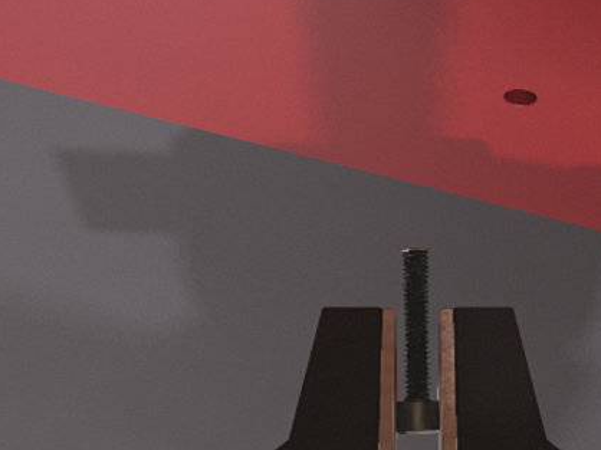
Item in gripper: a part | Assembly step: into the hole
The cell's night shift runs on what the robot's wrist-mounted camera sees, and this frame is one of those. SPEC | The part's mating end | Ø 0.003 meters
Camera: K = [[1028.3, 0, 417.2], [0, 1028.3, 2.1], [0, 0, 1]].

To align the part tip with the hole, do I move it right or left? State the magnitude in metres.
right, 0.0101 m
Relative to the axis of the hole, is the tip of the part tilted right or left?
left
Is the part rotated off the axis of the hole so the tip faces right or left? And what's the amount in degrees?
left, 7.8°
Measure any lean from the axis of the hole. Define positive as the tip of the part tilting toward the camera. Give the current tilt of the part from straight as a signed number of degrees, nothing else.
16.2
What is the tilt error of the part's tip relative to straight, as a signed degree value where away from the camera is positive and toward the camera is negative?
-16.2°
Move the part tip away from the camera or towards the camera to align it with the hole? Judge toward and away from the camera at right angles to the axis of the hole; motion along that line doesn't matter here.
away
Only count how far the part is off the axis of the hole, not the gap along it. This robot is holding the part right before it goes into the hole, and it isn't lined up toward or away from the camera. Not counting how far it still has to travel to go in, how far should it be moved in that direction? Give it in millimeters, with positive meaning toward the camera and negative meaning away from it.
-5.6 mm
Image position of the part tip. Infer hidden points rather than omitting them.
x=415, y=249
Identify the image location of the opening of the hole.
x=520, y=98
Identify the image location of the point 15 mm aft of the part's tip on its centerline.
x=417, y=401
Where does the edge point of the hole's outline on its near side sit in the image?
x=521, y=90
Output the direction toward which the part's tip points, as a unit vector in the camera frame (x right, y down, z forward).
[-0.02, -0.95, 0.32]
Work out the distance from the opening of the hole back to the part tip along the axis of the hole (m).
0.0228 m
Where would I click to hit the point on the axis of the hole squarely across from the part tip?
x=506, y=279
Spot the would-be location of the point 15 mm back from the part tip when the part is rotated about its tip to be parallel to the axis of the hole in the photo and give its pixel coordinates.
x=396, y=395
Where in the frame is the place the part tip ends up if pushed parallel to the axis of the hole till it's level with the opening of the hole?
x=439, y=65
